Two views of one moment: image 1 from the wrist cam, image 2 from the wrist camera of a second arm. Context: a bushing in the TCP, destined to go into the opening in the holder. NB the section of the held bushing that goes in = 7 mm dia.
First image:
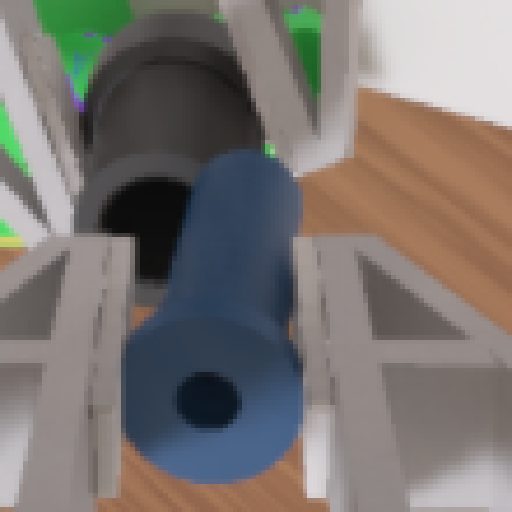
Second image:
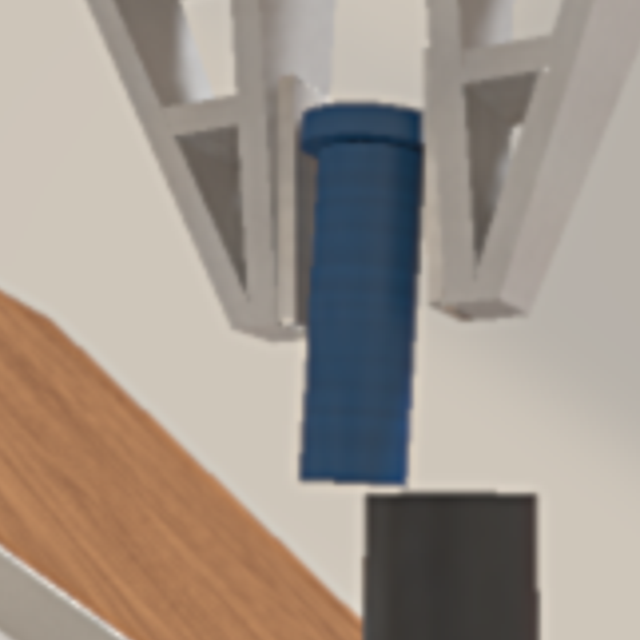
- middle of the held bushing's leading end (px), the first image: [247, 201]
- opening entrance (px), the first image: [158, 231]
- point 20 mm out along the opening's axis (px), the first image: [131, 406]
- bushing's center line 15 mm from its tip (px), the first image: [224, 318]
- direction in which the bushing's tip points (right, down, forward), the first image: [0.11, -0.30, 0.95]
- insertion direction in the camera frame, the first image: [0.04, -0.31, 0.95]
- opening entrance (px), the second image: [451, 494]
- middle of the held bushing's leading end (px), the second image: [352, 484]
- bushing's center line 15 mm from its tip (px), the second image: [367, 250]
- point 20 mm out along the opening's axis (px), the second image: [451, 185]
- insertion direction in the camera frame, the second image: [0.00, 0.99, -0.10]
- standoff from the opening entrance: 1 mm
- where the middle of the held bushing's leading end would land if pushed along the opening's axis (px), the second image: [352, 494]
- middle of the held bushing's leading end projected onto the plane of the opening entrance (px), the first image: [247, 196]

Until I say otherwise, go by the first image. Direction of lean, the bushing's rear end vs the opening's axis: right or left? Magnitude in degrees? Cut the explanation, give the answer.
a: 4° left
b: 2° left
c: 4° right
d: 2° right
a

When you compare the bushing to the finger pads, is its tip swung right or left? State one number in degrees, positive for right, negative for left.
+6

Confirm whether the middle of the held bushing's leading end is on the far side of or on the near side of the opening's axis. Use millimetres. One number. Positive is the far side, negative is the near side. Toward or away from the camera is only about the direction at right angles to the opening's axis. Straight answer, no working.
-3

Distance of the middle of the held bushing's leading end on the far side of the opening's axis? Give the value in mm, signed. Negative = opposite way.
-3

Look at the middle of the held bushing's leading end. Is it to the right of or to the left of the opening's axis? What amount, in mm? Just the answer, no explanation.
right, 5 mm
